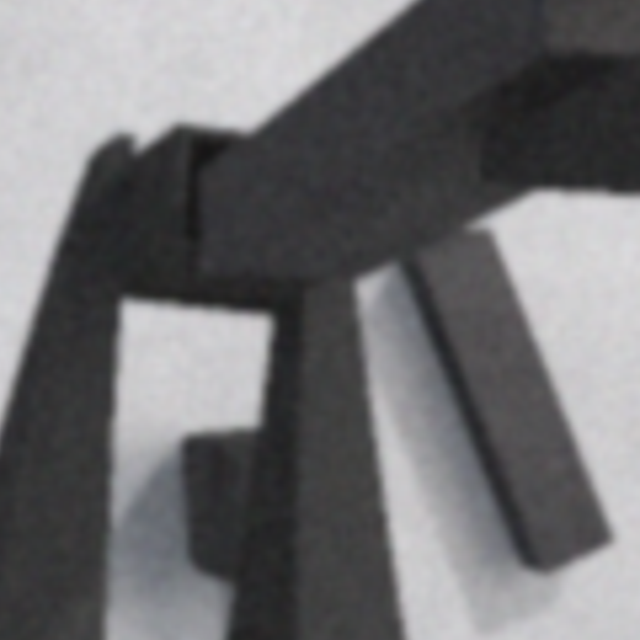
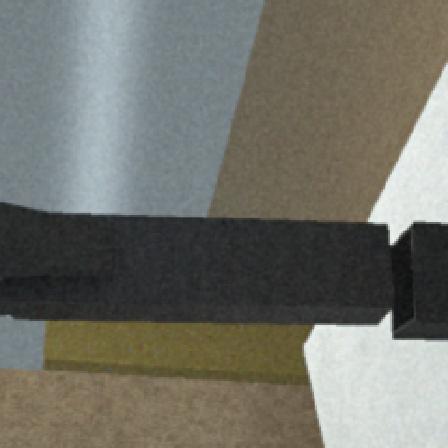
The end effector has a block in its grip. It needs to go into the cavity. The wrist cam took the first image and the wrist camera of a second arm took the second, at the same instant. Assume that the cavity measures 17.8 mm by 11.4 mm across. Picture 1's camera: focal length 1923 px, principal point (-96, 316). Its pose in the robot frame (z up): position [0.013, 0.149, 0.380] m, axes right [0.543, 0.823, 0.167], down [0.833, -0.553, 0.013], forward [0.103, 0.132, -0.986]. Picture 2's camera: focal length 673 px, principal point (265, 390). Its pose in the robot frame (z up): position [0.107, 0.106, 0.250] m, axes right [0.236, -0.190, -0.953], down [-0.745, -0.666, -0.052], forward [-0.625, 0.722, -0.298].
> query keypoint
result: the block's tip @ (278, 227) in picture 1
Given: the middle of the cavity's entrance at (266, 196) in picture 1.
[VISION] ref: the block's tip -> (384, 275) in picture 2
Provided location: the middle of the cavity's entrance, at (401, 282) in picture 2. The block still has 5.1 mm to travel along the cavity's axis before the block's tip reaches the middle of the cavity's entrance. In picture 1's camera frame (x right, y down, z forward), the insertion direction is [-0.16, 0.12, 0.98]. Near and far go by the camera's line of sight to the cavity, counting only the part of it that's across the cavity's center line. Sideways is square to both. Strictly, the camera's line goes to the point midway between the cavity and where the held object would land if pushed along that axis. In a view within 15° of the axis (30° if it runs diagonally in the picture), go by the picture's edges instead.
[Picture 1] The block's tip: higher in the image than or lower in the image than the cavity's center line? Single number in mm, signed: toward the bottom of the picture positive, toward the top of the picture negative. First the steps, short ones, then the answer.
Leading end at (278, 227), cavity at (266, 196)
Gap along the axis ≈ 5.1 mm
Pushed straight in, it lands at (261, 235)
Its miss has a component of 32.6 px toward the bottom of the picture
Scale that way ≈ 9.38 px/mm
Offset = 32.6 / 9.38 = 3.5 mm
=> 3.5
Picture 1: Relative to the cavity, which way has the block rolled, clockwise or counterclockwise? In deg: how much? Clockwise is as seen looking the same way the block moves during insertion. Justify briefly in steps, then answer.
Across its leading end, its midline runs from (277, 182) to (280, 273)
Matched to the cavity, that would run from (280, 182) to (277, 272)
So it's rolled about 4° counterclockwise
=> counterclockwise, 4°
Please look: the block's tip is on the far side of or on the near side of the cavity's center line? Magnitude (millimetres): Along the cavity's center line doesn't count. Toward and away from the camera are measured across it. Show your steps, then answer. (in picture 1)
Picture 1: leading end at (278, 227), cavity at (266, 196)
Picture 2: leading end at (384, 275), cavity at (401, 282)
Let g be the gap along the axis, d the offset away from picture 1's camera, and s the offset downward in picture 1
s ≈ 3.5 mm
In picture 1 it looks -0.4 mm out along the axis: 0.38 g + 0.92 d - 0.02 s = -0.4
In picture 2 it looks 3.3 mm out along the axis: 0.93 g + 0.28 d - 0.23 s = 3.3
Solving: g = 5.2 mm, d = -2.5 mm
=> near side, 2.5 mm
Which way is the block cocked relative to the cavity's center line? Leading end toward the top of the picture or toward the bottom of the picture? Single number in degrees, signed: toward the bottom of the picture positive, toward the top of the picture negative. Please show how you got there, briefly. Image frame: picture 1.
Leading end at (278, 227)
50 mm back along its center line: (504, 83)
If it were straight, that would be at (503, 123)
The difference has a component of 34.9 px toward the top of the picture
At about 12.74 px/mm, that's 34.9 / 12.74 = 2.7 mm
Its back end leans asin(2.7 / 50) = 3° that way, so its leading end points toward the bottom of the picture
=> 3
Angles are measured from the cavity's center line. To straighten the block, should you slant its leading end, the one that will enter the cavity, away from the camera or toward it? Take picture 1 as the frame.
away
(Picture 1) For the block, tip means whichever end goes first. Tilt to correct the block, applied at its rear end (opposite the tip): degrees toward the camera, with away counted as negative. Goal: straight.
2°
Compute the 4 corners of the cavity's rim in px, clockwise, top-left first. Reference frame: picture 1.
(190, 134), (348, 154), (343, 258), (182, 239)
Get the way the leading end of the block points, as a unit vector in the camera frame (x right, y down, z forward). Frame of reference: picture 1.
[-0.17, 0.18, 0.97]
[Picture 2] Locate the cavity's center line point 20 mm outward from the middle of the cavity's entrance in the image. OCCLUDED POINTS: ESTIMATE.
(306, 278)
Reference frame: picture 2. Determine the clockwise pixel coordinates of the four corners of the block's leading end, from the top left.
(389, 226), (394, 306), (380, 322), (375, 248)
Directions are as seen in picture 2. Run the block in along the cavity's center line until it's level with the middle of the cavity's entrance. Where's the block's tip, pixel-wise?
(409, 276)
